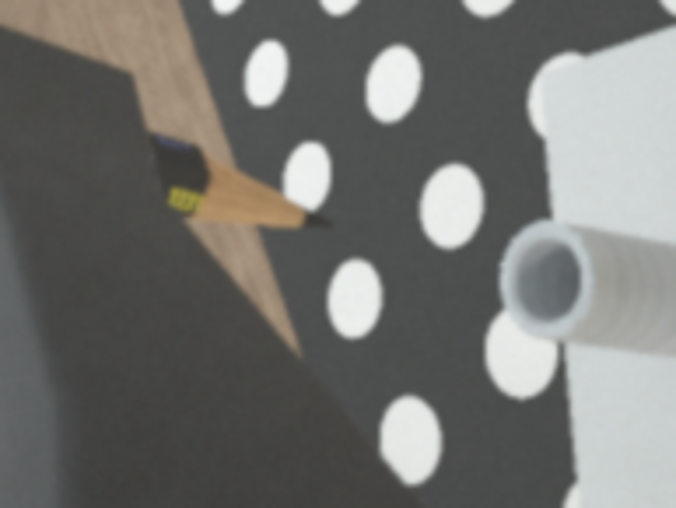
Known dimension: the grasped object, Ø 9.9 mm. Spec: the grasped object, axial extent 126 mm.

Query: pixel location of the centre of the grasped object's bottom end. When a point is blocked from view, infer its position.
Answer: (330, 225)
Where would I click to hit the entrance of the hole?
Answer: (544, 279)
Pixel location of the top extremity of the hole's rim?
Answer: (549, 238)
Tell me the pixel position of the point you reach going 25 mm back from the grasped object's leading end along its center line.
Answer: (175, 181)
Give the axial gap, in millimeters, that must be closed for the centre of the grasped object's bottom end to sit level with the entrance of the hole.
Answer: 41 mm
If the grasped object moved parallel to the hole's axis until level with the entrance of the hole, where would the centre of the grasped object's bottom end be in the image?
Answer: (556, 264)
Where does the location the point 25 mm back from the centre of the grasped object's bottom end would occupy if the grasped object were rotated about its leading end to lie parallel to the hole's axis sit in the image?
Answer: (166, 197)
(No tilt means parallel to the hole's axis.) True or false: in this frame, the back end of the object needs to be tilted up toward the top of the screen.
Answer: False
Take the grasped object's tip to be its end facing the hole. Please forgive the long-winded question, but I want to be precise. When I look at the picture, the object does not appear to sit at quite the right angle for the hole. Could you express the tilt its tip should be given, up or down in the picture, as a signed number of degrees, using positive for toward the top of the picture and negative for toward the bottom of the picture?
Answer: +5°
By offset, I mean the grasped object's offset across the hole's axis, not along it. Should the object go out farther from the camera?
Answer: Yes
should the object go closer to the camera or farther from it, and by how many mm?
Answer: farther from the camera, 2 mm
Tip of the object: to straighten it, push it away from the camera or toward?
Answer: Toward
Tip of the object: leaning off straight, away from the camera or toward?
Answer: Away
